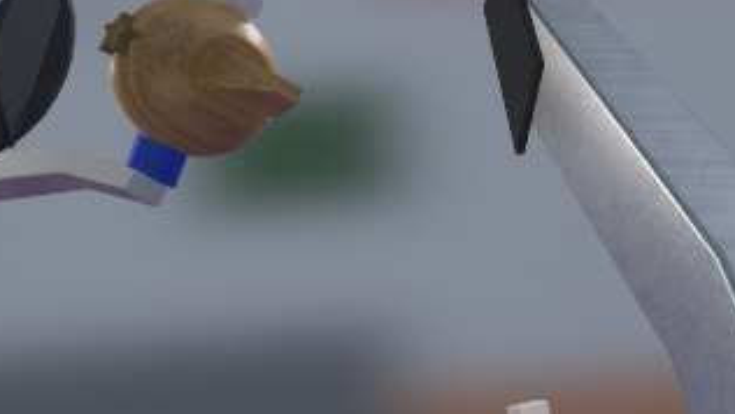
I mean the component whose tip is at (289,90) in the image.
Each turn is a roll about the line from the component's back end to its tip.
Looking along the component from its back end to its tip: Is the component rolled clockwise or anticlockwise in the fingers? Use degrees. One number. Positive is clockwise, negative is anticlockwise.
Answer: 6
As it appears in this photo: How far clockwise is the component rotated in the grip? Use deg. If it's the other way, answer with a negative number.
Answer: -6
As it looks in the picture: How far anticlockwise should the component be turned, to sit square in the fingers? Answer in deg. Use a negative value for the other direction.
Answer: -6
